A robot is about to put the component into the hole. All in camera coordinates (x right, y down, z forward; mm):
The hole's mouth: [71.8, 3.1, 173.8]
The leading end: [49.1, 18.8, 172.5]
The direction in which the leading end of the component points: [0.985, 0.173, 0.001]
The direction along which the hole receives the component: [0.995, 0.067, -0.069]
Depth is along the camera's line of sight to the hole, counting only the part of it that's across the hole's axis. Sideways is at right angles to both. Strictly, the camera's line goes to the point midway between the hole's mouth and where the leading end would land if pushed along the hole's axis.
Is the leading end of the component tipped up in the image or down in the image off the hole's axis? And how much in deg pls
6 deg down

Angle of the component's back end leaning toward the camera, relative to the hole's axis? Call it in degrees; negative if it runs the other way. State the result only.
4

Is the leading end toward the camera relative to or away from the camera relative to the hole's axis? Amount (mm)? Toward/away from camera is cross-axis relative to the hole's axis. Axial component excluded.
2.1 mm toward

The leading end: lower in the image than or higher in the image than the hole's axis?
Lower
